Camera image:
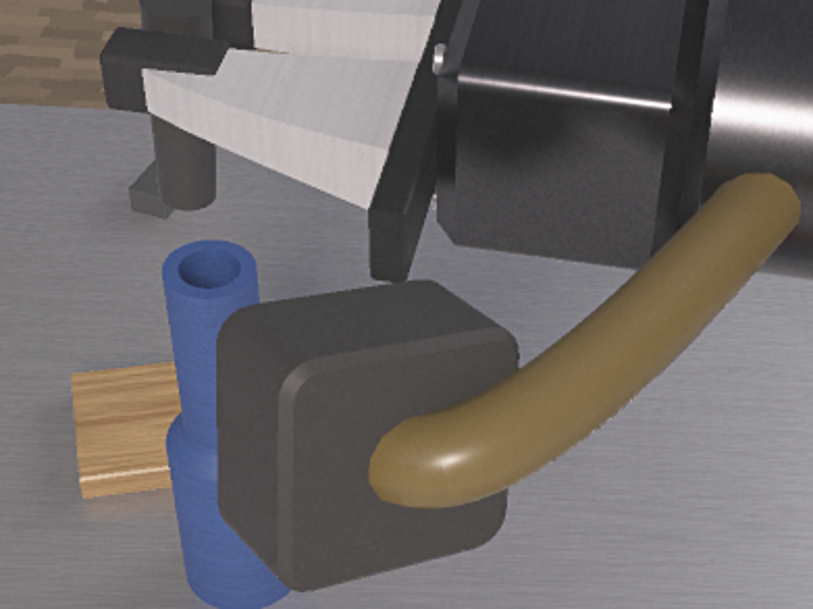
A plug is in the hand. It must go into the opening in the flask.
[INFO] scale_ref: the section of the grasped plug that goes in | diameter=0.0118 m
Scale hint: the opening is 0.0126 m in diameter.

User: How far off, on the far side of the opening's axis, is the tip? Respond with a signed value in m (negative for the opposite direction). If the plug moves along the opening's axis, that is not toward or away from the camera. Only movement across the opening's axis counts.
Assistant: -0.003
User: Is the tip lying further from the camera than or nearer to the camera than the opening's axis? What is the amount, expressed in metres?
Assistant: 0.003 m nearer
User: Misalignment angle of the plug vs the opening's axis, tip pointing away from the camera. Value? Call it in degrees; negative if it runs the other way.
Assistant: 1
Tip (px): [187, 193]
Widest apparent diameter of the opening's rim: 63 px
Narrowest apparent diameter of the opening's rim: 39 px
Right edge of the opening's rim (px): [240, 266]
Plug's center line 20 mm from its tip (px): [182, 105]
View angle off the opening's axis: 51 degrees
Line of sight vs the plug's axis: 53 degrees
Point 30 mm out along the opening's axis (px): [194, 145]
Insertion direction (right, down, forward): [-0.08, 0.68, 0.73]
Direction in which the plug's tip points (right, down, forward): [-0.13, 0.67, 0.73]
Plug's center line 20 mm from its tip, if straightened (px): [176, 104]
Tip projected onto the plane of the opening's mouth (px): [198, 280]
